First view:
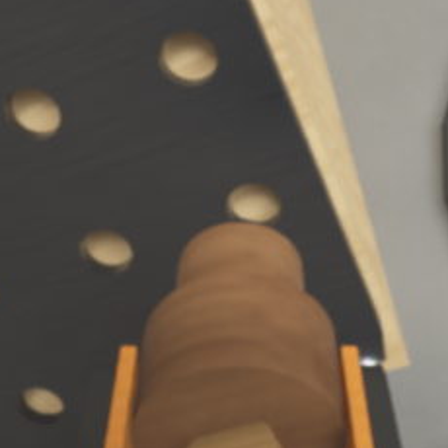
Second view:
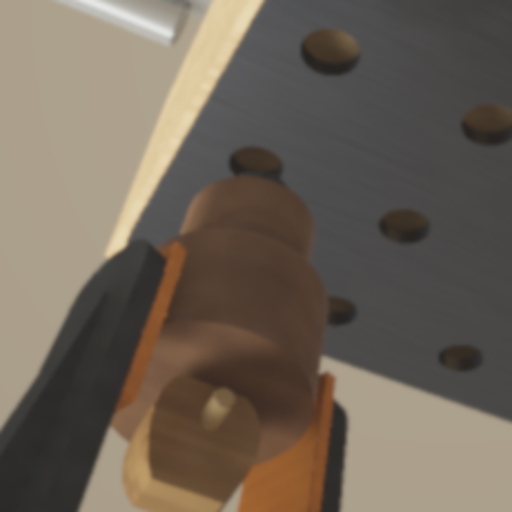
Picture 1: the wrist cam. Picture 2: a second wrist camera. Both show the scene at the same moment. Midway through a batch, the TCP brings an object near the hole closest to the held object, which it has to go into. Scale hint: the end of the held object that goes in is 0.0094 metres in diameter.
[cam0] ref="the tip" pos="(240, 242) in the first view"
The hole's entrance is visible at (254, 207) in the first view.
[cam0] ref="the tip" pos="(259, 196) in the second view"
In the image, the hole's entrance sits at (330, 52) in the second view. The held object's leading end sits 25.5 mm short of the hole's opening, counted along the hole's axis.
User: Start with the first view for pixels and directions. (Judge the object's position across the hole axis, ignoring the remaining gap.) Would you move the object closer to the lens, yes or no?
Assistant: No
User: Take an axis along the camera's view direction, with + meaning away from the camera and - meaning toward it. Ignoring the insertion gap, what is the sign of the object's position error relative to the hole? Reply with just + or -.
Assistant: -
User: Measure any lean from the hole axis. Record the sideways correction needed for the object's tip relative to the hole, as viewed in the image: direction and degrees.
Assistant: Right, 5.9°
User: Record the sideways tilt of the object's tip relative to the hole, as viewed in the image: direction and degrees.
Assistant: Left, 5.9°
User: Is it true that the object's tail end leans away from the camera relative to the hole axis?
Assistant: yes
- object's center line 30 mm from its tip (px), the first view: (238, 412)
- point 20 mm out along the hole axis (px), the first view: (243, 273)
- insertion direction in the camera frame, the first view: [0.10, -0.41, 0.91]
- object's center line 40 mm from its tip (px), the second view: (193, 446)
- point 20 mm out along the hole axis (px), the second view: (312, 141)
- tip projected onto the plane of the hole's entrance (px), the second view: (288, 78)
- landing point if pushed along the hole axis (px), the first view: (254, 162)
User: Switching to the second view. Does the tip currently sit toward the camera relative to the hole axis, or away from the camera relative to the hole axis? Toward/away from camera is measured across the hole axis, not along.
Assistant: away
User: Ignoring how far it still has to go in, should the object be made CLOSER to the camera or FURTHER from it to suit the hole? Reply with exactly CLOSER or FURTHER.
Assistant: CLOSER
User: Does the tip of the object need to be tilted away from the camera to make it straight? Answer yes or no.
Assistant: no
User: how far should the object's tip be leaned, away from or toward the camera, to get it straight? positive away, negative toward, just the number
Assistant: -8.1°
